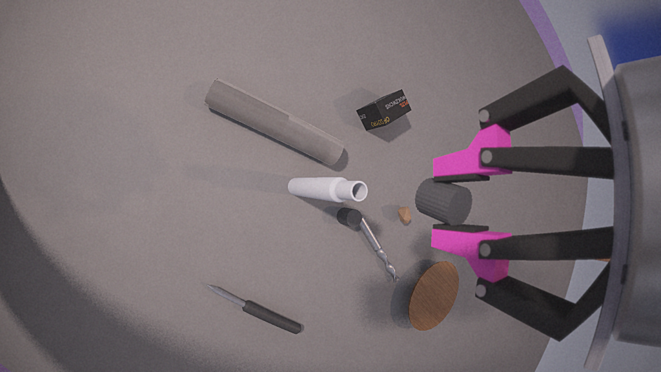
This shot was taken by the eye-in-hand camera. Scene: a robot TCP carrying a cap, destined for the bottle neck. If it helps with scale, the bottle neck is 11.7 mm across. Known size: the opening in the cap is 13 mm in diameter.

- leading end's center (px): [428, 195]
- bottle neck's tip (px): [359, 191]
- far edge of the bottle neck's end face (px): [367, 191]
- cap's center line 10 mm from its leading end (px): [443, 201]
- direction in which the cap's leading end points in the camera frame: [-0.42, -0.22, 0.88]
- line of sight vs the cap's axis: 48.6°
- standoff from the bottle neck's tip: 41.3 mm
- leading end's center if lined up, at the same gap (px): [410, 194]
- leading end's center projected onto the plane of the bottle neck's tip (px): [376, 192]
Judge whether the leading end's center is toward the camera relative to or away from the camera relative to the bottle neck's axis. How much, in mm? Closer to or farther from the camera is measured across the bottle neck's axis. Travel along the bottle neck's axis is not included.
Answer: 11.9 mm away
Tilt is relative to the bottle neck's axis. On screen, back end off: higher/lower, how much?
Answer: Lower, 11.5°
